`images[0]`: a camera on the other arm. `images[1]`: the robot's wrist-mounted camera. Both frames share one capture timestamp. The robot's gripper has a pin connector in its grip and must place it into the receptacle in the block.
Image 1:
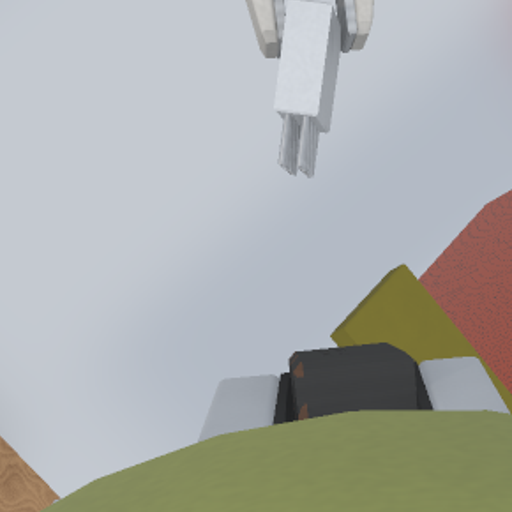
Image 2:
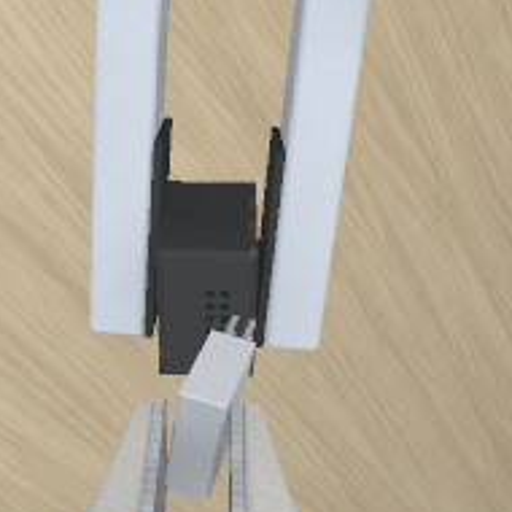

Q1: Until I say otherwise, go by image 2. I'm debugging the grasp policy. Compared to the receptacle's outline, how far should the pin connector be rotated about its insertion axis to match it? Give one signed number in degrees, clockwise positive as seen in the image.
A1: -9°
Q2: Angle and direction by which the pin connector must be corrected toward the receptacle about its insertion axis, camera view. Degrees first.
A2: 9° counterclockwise
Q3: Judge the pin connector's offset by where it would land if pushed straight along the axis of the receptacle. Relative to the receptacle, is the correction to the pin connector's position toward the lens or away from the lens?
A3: Away from the lens
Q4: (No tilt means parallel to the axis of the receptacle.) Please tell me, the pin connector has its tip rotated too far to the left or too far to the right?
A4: Too far to the right.
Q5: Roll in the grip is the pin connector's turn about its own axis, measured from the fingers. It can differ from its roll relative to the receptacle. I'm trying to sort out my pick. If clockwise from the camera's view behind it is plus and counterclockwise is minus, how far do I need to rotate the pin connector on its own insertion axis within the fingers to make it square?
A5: -9°
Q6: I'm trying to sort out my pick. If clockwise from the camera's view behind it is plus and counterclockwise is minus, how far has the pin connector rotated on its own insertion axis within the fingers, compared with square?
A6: 9°
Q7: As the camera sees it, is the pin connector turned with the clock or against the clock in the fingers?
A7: with
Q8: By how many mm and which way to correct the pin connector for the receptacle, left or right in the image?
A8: 3.2 mm left
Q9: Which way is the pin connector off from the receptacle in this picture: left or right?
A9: right
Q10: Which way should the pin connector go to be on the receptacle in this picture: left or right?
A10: left
